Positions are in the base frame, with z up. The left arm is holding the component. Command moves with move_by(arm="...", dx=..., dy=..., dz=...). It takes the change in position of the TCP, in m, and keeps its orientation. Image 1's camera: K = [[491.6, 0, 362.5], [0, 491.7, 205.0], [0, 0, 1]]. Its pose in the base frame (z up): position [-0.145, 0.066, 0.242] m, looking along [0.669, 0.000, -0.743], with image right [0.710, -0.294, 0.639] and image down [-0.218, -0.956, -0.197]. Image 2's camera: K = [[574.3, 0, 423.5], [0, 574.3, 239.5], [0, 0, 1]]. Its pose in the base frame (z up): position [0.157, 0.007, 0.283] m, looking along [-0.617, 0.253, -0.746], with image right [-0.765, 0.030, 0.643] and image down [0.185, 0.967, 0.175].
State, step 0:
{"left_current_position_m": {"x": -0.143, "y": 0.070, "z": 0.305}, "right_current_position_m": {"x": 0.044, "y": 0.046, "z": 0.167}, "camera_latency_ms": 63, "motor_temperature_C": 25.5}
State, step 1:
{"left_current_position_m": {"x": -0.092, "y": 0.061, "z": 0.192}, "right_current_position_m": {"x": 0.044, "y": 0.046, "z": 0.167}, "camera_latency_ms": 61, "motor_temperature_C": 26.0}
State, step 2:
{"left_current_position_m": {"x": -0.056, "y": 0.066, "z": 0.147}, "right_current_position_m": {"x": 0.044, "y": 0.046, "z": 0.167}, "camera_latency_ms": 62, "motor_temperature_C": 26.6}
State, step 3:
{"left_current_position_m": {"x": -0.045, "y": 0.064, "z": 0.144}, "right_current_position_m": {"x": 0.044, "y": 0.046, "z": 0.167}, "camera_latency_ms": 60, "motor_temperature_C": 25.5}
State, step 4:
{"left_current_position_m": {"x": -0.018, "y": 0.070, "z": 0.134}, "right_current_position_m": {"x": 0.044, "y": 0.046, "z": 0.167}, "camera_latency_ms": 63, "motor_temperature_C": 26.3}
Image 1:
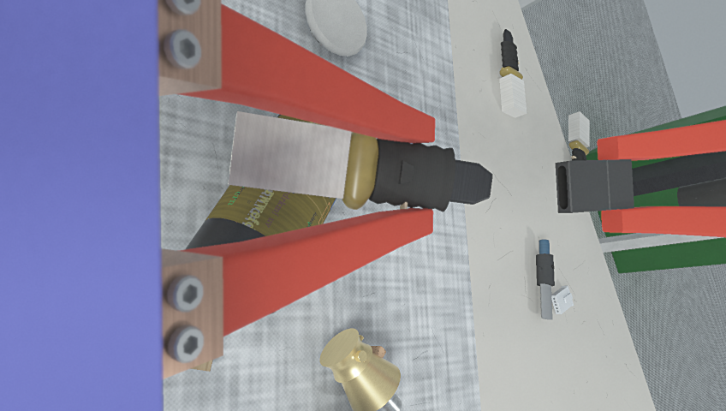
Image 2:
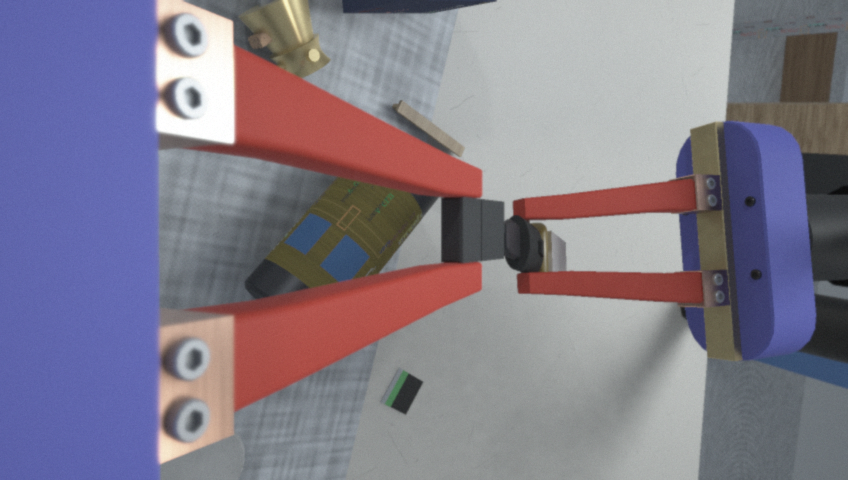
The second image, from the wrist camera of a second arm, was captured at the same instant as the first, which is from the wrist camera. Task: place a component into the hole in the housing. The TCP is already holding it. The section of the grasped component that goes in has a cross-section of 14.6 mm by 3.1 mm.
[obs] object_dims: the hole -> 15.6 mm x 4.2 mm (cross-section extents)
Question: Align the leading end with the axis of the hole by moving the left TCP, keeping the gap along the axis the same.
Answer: move_by(arm="left", dx=-0.003, dy=-0.003, dz=0.006)
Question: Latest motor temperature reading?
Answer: 26.3 C
